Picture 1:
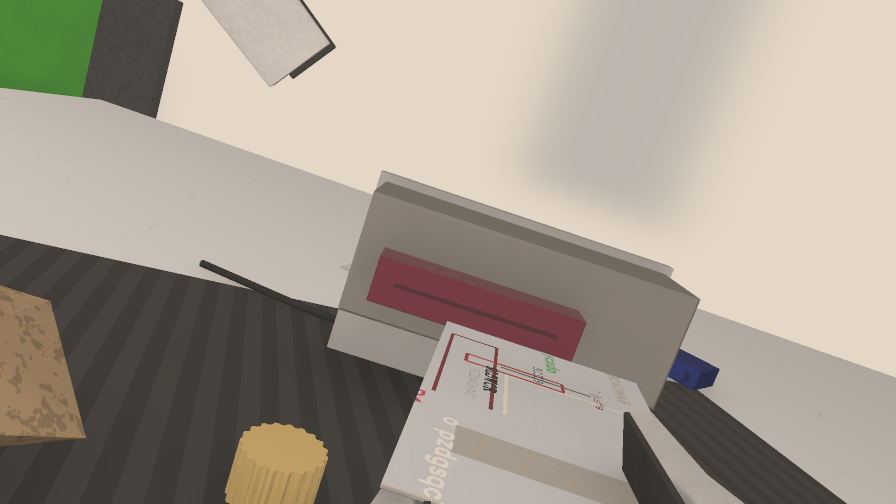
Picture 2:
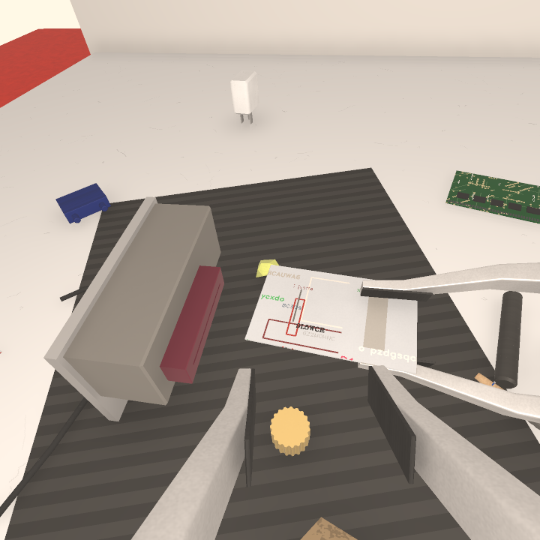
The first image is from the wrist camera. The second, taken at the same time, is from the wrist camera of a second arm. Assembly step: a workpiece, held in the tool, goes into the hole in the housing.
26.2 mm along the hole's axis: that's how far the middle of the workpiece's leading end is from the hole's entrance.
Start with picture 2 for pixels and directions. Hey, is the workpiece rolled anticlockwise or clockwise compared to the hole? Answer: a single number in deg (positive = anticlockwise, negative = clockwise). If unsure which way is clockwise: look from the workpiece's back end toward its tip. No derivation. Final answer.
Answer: 1
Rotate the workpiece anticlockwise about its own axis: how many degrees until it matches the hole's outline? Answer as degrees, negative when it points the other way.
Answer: -1
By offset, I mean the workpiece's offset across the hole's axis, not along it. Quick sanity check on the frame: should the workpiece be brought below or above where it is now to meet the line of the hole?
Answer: Below
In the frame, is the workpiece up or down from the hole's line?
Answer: It's up from the line in the frame.
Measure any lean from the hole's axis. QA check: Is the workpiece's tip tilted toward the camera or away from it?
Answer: The tip is tilted 4° away from the camera.
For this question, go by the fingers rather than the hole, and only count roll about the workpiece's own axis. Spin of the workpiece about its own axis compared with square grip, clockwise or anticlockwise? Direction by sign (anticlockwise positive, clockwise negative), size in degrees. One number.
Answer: -19
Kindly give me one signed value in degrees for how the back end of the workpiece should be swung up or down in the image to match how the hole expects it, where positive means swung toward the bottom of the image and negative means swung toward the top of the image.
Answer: -5°
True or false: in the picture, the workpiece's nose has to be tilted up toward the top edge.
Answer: False
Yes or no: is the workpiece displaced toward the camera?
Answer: No
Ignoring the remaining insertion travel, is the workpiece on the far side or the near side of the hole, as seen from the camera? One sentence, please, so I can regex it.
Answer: It is on the far side.
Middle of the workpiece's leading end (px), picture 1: [540, 353]
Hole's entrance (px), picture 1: [476, 311]
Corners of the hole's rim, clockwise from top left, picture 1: [397, 283], [556, 335], [554, 339], [395, 287]
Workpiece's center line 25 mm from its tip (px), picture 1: [544, 386]
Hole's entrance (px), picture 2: [207, 320]
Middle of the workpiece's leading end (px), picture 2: [258, 299]
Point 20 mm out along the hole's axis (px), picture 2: [242, 324]
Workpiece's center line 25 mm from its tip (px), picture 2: [301, 306]
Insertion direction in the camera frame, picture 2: [-0.98, -0.07, 0.17]
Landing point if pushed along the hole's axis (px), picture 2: [215, 295]
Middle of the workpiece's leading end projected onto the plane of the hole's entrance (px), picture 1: [529, 323]
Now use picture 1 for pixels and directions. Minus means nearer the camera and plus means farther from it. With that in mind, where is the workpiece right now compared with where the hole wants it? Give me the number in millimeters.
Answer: +8 mm
